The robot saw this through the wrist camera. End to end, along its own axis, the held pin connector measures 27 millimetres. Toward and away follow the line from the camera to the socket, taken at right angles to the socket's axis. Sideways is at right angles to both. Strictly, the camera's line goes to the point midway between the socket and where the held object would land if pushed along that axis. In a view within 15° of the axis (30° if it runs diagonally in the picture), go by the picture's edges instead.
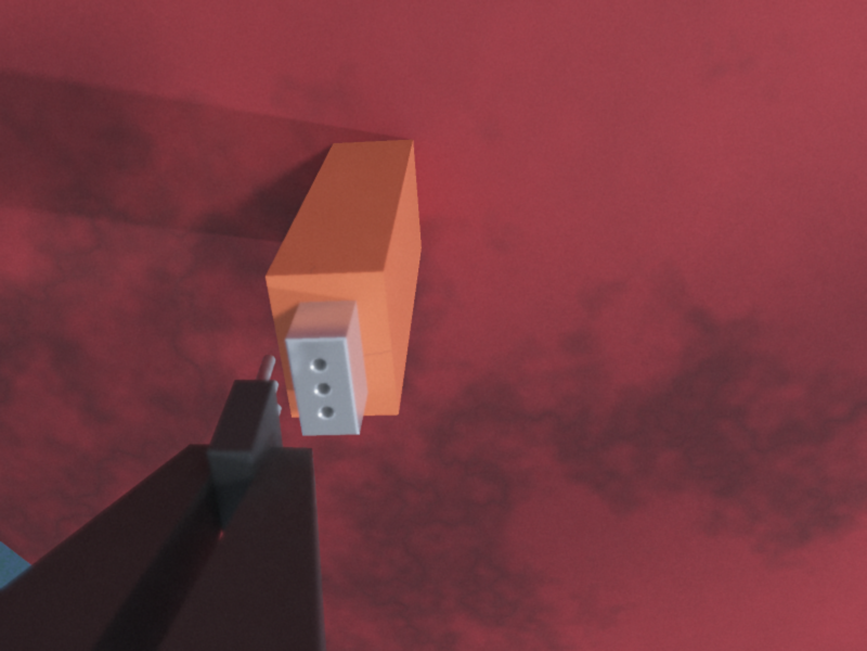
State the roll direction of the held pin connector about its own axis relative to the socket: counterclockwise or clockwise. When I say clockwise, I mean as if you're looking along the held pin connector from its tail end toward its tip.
clockwise

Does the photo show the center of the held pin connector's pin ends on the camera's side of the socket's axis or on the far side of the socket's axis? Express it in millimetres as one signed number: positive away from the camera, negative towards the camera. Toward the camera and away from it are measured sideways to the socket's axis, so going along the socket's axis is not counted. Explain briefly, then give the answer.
Tip at (272, 384), socket at (323, 389)
Gap along the axis ≈ 5.2 mm
Pushed straight in, it lands at (278, 367)
Its miss has a component of 7.6 px towards the camera
Scale that way ≈ 4.65 px/mm
Offset = 7.6 / 4.65 = 1.6 mm
So: -1.6

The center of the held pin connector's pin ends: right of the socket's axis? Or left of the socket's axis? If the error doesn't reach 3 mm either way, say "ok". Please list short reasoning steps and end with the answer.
Tip at (272, 384), socket at (323, 389)
Gap along the axis ≈ 5.2 mm
Pushed straight in, it lands at (278, 367)
Its miss has a component of 49.1 px left
Scale that way ≈ 5.74 px/mm
Offset = 49.1 / 5.74 = 8.6 mm
So: left

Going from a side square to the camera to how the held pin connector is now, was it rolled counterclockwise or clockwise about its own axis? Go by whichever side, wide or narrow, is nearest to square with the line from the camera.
counterclockwise

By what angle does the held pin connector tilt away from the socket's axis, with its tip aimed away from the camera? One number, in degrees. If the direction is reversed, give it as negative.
-2

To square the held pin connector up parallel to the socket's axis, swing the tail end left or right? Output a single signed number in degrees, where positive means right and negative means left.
-2

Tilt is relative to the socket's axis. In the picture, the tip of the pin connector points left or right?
left

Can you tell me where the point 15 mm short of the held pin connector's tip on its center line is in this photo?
(253, 442)

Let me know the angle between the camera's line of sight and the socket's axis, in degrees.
36

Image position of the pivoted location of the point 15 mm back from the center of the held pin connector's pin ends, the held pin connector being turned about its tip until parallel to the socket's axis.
(250, 439)

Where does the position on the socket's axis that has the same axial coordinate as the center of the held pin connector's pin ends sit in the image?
(318, 407)
